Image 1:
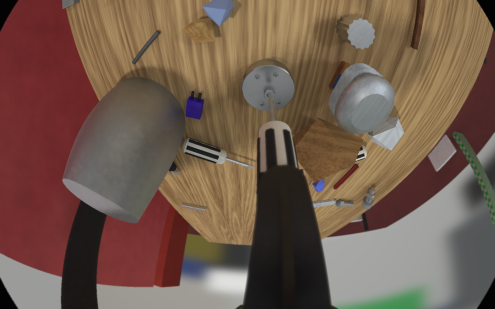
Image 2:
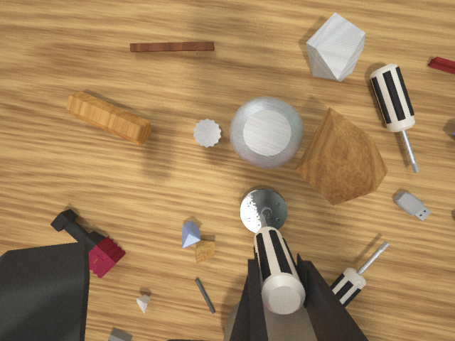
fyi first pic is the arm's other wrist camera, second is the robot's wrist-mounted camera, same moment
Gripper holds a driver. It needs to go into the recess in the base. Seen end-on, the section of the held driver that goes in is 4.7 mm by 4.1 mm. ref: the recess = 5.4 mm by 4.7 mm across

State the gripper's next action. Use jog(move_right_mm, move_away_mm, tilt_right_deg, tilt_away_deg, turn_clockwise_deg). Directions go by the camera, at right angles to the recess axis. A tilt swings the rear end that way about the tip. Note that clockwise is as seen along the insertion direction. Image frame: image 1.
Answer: jog(-0.8, 5.8, 0, -1, 9)
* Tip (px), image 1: x=270, y=94
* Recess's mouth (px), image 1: x=269, y=95
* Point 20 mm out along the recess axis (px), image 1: x=270, y=108
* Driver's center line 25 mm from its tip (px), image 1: x=272, y=112
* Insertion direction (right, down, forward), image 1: [0.05, -0.77, 0.64]
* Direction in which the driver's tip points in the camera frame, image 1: [0.04, -0.78, 0.63]
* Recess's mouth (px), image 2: x=266, y=213
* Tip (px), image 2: x=261, y=215
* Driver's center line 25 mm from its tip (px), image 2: x=264, y=227
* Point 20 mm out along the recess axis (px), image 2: x=269, y=221
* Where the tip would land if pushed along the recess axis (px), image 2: x=260, y=212
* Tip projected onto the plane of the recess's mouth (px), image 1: x=269, y=89
